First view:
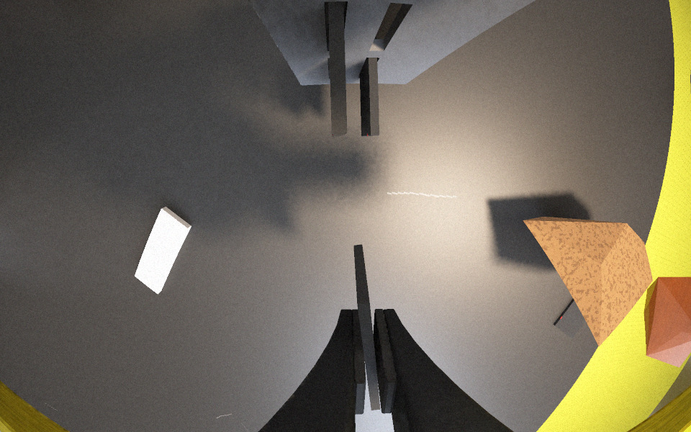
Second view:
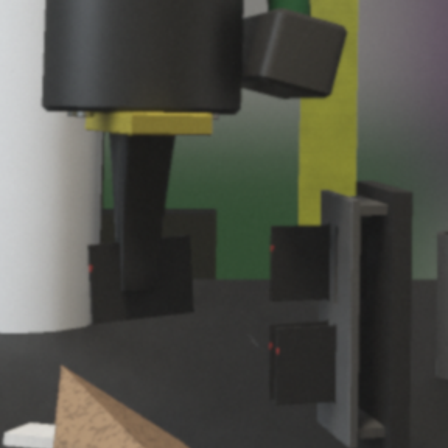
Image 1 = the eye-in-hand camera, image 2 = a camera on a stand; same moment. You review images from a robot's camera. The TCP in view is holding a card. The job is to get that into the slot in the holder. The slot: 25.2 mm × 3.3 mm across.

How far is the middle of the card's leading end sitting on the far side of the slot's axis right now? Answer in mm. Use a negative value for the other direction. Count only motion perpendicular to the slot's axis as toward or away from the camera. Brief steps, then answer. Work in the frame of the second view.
The second view: leading end at [191, 273], slot at [336, 265]
The first view: leading end at [360, 268], slot at [386, 31]
Let g be the gap along the axis, d the offset away from the second view's camera, and s the offset downward in the second view
s ≈ 1.0 mm
In the second view it looks 45.3 mm out along the axis: 0.96 g + 0.26 d = 45.3
In the first view it looks -5.8 mm across the axis (right is positive): -1.0 d - 0.05 s = -5.8
Solving: g = 45.6 mm, d = 5.8 mm
So: 5.8
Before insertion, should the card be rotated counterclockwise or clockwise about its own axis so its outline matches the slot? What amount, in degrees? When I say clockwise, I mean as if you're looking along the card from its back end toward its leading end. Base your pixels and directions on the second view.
3° clockwise
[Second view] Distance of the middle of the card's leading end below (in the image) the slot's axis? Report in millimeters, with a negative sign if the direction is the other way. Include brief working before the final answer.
Leading end at [191, 273], slot at [336, 265]
Gap along the axis ≈ 45.3 mm
Pushed straight in, it lands at [331, 268]
Its miss has a component of 3.2 px toward the bottom of the picture
Scale that way ≈ 3.16 px/mm
Offset = 3.2 / 3.16 = 1.0 mm
So: 1.0
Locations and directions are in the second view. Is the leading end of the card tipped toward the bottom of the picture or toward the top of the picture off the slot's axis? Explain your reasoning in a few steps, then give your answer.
Leading end at [191, 273]
30 mm back along its center line: [96, 283]
If it were straight, that would be at [94, 277]
The difference has a component of 6.8 px toward the bottom of the picture
At about 3.3 px/mm, that's 6.8 / 3.3 = 2.1 mm
Its back end leans asin(2.1 / 30) = 4° that way, so its leading end points toward the top of the picture
So: Up
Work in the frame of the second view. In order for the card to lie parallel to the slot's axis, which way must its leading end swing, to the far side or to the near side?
Near side
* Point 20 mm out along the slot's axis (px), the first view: [390, 138]
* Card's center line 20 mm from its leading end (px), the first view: [368, 341]
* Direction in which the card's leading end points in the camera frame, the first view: [-0.12, -0.94, -0.31]
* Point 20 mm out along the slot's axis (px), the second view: [274, 267]
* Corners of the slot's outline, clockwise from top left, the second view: [335, 225], [338, 226], [337, 305], [334, 304]
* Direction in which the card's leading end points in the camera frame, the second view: [0.90, -0.03, 0.43]
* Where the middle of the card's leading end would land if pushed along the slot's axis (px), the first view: [354, 34]
